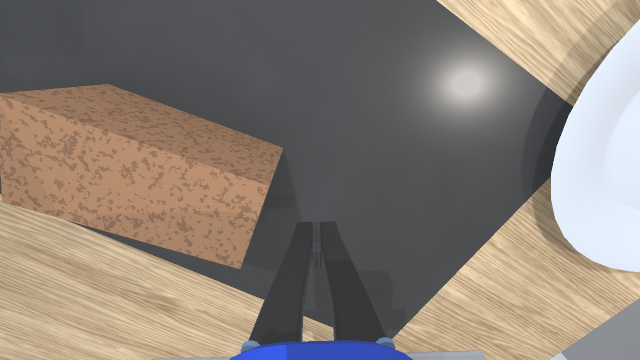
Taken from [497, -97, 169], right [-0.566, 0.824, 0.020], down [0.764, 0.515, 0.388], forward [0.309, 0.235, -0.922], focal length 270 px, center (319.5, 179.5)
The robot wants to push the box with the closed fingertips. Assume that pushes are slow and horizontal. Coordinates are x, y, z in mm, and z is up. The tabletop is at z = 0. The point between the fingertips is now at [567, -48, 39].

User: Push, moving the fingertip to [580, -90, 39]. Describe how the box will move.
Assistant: It slides along with almost no turn.

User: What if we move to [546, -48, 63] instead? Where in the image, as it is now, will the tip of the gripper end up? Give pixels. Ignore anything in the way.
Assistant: [342, 226]

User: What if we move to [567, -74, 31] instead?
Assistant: [279, 199]

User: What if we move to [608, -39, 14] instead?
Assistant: [294, 255]

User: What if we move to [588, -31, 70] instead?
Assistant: [322, 309]

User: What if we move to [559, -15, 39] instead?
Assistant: [370, 246]
